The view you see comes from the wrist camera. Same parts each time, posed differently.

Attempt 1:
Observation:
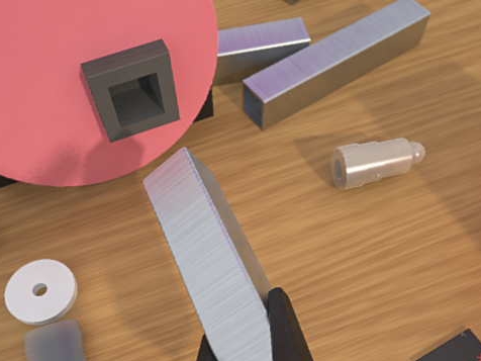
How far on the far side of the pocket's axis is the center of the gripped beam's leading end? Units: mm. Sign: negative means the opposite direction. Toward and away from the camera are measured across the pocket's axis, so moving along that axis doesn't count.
-5.5
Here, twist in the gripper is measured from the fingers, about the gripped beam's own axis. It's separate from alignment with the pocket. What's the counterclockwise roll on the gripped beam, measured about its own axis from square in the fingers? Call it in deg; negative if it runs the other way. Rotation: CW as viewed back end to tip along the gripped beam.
0
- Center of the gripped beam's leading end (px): (178,177)
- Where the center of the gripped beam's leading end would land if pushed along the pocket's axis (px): (135,89)
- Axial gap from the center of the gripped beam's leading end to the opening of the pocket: 49.3 mm

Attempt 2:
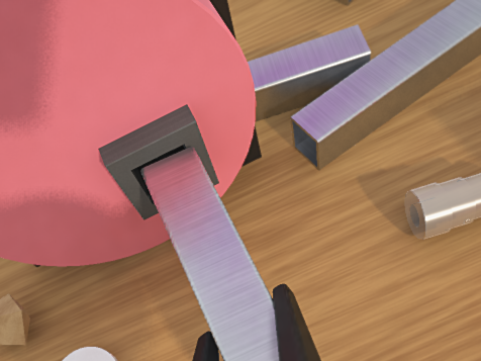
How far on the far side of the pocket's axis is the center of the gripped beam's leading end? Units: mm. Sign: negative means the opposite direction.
-0.6
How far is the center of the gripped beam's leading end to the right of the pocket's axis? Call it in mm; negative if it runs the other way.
2.1
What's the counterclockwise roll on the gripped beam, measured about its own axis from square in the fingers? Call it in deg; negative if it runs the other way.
-22
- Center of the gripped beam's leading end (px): (174,176)
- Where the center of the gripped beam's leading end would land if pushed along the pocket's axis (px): (172,172)
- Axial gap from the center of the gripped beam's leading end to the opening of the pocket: 1.9 mm

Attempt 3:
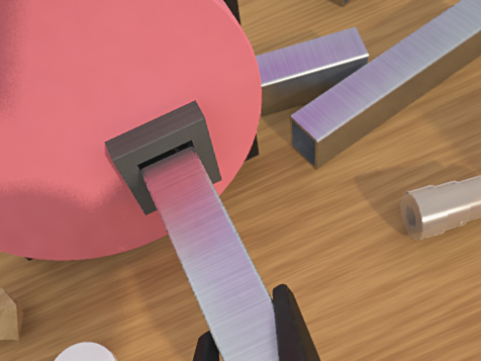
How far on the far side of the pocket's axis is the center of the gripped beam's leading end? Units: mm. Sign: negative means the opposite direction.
0.1
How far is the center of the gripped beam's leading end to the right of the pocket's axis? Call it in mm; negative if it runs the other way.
-0.1
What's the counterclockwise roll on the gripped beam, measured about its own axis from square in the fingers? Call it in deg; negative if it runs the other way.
-21
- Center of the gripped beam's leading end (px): (174,176)
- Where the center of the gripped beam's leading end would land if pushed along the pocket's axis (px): (172,171)
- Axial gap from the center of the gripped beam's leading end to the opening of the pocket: 2.2 mm

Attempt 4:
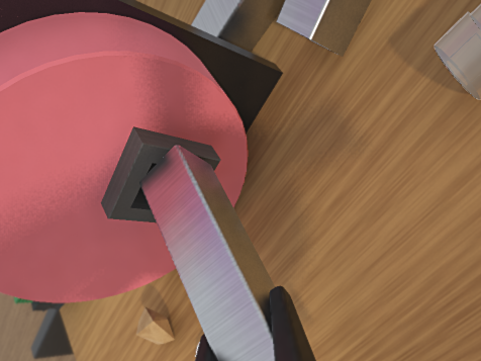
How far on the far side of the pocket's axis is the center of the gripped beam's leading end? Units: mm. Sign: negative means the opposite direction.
-5.0
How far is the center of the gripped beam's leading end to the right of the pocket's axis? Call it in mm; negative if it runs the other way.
6.2
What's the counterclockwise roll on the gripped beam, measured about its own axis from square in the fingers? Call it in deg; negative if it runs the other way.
8
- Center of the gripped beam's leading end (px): (176,174)
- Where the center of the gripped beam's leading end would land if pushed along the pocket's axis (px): (175,172)
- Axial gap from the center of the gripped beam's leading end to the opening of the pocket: 1.1 mm

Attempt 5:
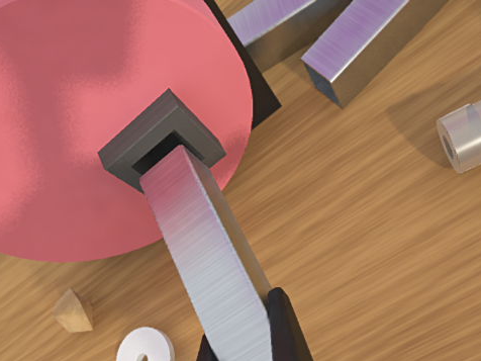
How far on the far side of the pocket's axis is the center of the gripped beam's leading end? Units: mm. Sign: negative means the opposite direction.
0.0
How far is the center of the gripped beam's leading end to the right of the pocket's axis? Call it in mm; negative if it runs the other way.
0.0
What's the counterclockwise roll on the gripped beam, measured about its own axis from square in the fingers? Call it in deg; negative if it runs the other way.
0
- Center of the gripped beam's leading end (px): (175,175)
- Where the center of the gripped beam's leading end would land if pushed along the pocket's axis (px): (169,162)
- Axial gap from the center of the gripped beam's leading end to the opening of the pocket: 6.4 mm

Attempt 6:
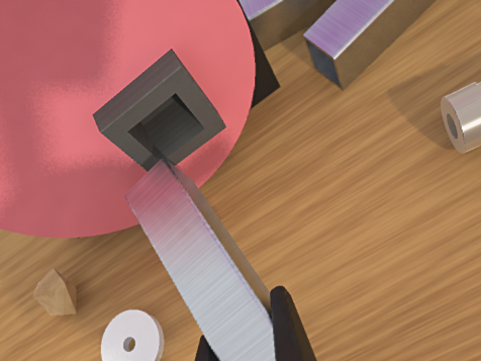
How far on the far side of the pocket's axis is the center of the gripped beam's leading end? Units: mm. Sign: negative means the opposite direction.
12.2
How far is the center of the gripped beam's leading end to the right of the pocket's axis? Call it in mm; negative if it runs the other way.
-11.5
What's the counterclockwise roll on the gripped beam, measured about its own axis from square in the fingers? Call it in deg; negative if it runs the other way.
0
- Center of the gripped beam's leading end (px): (160,189)
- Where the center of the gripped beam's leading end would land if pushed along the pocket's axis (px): (149,166)
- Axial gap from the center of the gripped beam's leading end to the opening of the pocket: 11.4 mm

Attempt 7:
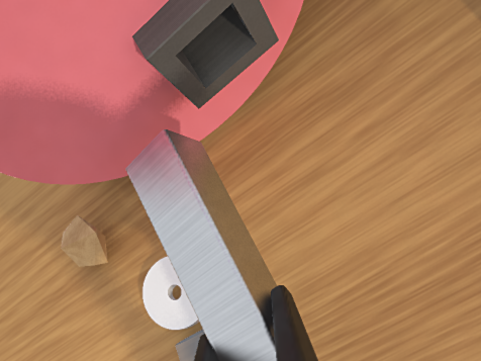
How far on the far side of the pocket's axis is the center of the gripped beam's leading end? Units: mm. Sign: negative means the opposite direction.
12.9
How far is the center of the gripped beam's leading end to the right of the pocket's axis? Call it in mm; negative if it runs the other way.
-31.1
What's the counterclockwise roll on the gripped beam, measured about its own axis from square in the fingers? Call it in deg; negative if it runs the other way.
12
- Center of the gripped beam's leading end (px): (164,156)
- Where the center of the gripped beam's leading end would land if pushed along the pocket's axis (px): (149,130)
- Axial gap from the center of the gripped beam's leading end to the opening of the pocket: 10.8 mm

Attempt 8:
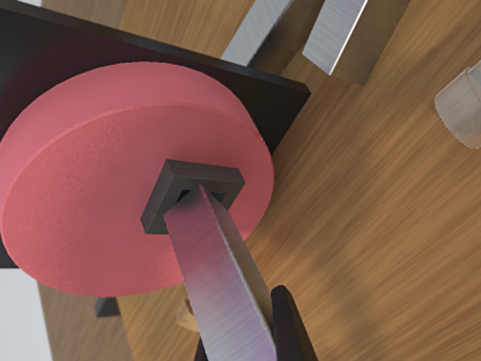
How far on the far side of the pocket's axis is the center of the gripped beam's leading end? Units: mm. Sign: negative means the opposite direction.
-4.5
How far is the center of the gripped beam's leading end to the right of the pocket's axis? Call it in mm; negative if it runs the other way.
-0.2
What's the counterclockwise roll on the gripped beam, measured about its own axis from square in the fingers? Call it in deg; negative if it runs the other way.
1
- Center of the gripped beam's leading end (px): (197,215)
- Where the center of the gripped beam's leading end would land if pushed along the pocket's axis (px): (191,203)
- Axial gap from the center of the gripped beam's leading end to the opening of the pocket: 6.6 mm
